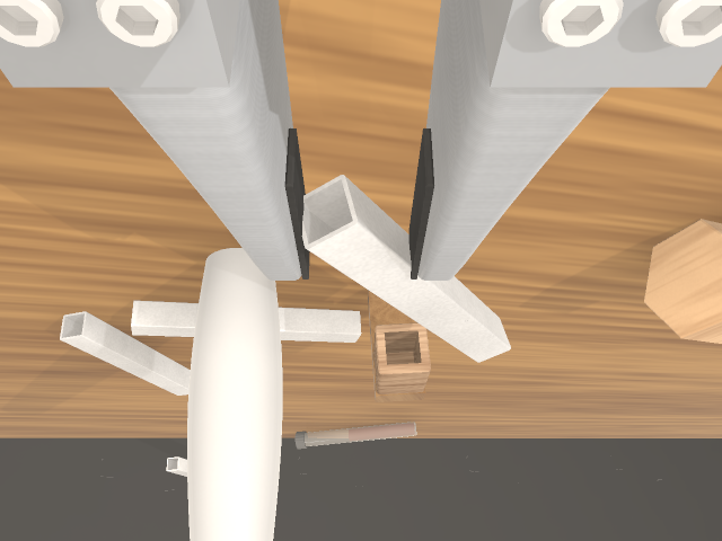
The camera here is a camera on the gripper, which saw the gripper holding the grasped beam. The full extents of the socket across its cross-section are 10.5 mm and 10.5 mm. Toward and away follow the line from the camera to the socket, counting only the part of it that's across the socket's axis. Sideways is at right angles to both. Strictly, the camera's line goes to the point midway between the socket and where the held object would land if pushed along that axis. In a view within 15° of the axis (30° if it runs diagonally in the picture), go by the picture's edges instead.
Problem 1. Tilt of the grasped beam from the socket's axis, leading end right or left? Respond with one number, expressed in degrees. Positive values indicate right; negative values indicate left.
25
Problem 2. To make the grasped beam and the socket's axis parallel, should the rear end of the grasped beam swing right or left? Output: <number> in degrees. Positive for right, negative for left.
25
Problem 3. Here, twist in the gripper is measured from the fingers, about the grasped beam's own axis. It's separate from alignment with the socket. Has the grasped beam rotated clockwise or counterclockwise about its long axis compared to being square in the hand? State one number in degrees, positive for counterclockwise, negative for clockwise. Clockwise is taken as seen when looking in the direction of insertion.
15
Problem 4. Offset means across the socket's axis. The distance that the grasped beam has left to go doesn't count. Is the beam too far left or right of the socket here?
right
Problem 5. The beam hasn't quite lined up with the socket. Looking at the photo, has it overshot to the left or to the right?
It has overshot to the right.
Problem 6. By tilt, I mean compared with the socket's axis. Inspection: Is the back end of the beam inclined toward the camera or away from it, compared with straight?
The back end is inclined 15° toward the camera.
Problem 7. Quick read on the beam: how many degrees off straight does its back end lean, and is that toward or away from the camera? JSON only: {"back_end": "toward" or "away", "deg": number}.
{"back_end": "toward", "deg": 15}
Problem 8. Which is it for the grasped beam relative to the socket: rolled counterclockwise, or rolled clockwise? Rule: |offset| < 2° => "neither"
counterclockwise
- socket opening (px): [402, 347]
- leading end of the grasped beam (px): [488, 339]
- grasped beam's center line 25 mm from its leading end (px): [455, 313]
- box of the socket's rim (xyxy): [384, 330, 421, 365]
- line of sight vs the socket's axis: 20°
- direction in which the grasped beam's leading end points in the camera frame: [0.48, 0.33, 0.81]
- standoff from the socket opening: 24 mm
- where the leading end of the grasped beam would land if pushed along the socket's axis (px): [473, 366]
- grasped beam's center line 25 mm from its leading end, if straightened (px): [507, 302]
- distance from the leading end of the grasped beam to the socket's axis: 22 mm
